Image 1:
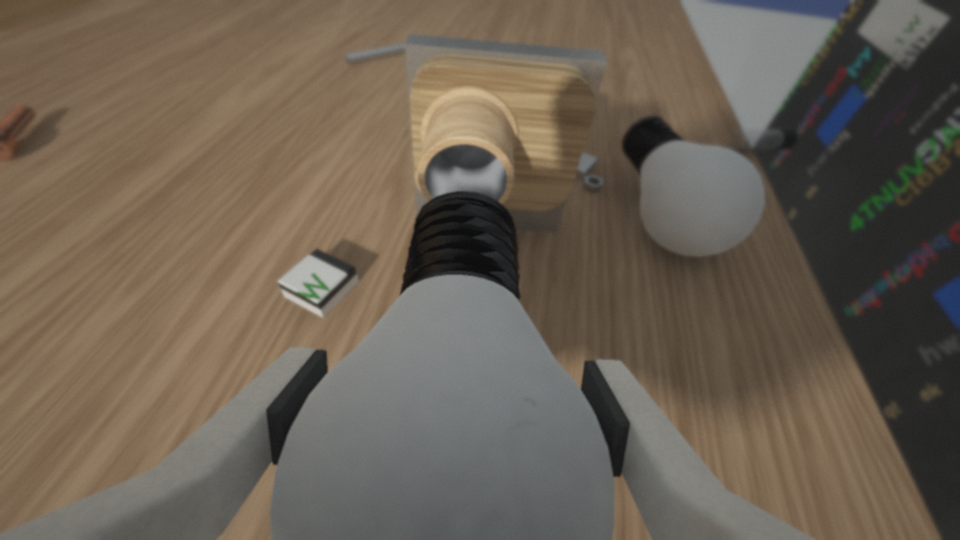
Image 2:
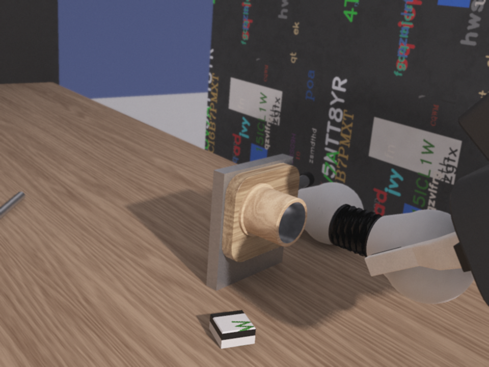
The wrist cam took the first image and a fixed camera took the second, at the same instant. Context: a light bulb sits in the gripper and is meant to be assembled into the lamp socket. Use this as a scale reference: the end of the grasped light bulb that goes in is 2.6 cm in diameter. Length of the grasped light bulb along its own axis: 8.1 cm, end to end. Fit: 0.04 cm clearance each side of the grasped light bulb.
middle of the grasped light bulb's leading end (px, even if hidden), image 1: (465, 229)
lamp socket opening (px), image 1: (465, 181)
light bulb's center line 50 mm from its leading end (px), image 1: (451, 435)
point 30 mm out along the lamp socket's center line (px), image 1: (460, 247)
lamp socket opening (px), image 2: (292, 222)
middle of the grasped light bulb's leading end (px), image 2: (340, 224)
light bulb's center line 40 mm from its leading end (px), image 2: (401, 246)
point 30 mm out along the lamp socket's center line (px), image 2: (332, 238)
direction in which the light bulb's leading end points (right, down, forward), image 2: [-0.74, -0.26, 0.62]
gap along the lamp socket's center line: 33.3 mm
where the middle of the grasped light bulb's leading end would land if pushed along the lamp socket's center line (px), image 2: (294, 207)
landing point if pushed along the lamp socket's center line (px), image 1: (470, 155)

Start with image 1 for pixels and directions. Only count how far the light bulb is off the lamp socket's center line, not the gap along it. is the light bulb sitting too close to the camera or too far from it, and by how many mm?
too close to the camera, 9.7 mm

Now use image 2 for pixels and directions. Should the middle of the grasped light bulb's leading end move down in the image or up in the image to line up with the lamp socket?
down

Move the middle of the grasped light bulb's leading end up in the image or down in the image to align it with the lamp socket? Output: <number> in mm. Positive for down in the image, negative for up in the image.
9.3
